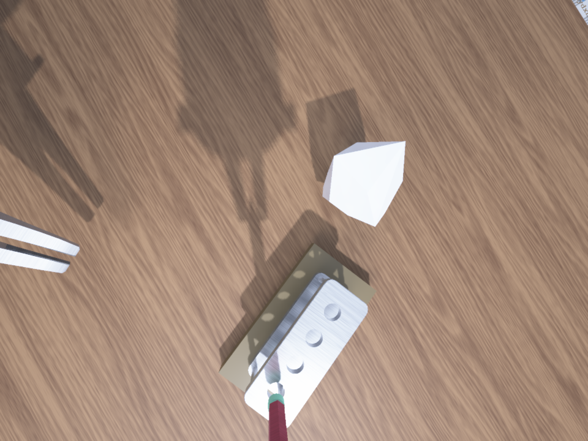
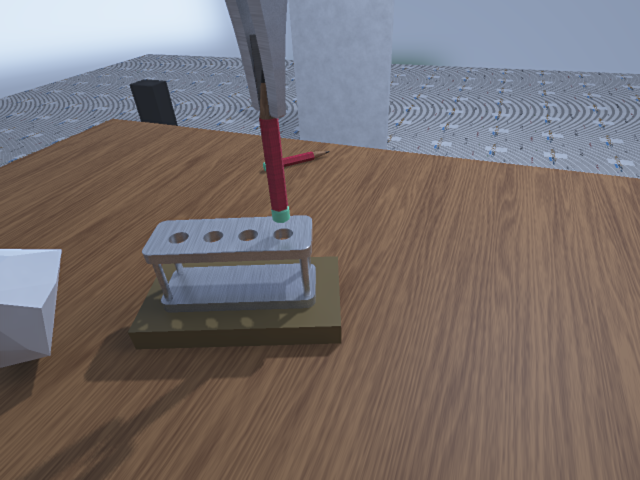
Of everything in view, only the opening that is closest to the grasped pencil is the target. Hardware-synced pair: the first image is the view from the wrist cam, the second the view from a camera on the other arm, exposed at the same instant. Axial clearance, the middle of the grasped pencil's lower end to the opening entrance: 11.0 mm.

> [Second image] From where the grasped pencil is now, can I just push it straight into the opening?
Yes. It's lined up and straight, so guide it straight in.
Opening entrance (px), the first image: (276, 392)
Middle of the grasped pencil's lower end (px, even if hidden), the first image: (276, 401)
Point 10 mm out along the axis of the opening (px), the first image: (276, 400)
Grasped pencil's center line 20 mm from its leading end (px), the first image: (277, 420)
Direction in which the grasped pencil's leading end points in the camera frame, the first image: [-0.08, 0.08, 0.99]
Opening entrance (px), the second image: (283, 233)
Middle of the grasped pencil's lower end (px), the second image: (281, 219)
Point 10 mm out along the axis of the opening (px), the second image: (281, 220)
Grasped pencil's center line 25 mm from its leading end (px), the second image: (276, 182)
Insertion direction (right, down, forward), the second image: [0.05, 0.81, 0.58]
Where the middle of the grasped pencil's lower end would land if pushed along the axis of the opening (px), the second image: (283, 234)
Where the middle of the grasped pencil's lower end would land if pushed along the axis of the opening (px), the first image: (275, 392)
